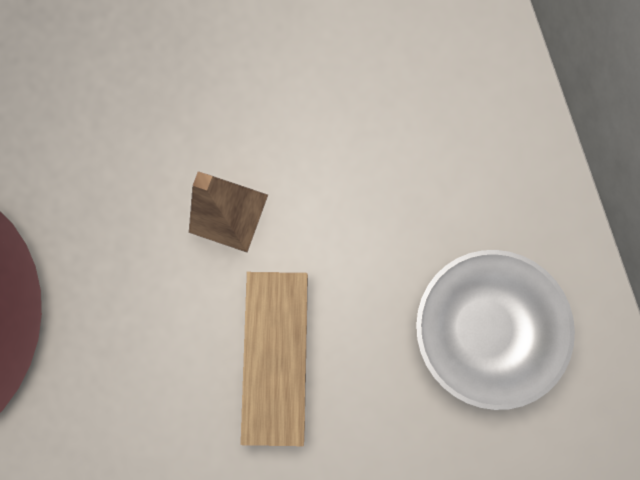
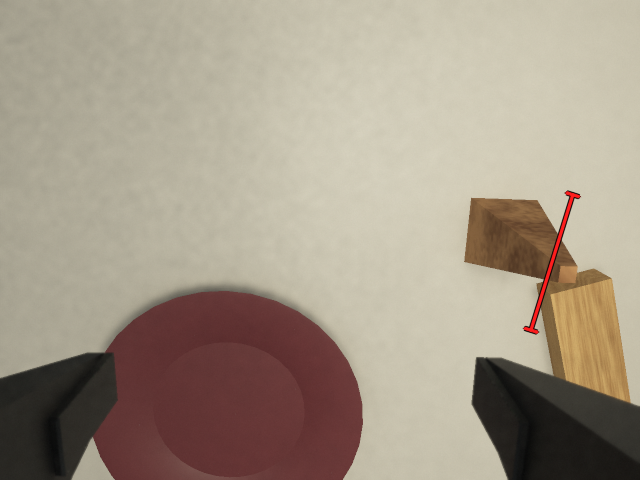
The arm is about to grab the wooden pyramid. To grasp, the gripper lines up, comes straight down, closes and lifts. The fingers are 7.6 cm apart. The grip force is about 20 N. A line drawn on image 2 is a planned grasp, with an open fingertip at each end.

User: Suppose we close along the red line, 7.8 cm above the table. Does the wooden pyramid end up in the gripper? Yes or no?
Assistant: Yes
